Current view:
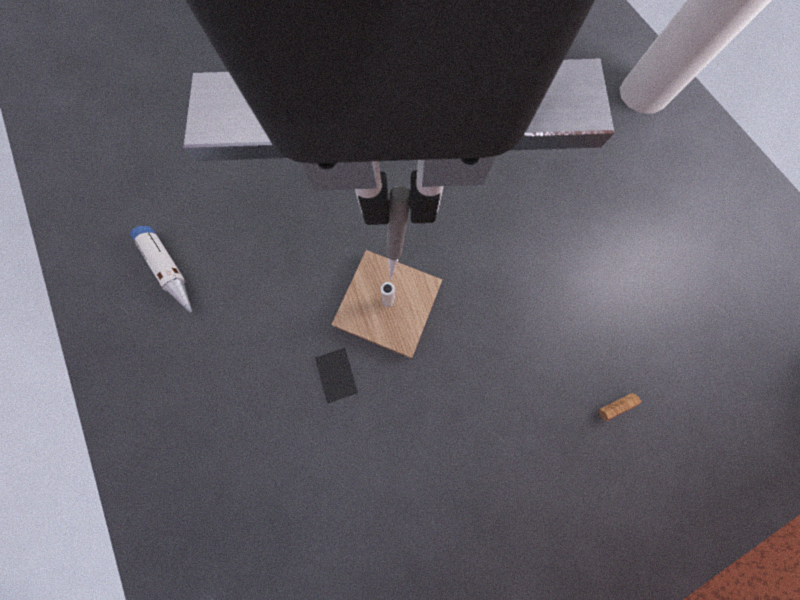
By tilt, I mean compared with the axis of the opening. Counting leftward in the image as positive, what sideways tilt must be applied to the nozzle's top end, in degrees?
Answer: 3°
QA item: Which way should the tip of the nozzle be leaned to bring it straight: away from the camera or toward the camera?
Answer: The tip should be leaned 3° away from the camera.
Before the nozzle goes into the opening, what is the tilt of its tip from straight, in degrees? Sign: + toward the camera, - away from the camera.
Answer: +3°
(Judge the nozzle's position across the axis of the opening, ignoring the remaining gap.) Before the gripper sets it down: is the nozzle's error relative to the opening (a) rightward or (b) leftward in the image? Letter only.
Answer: a
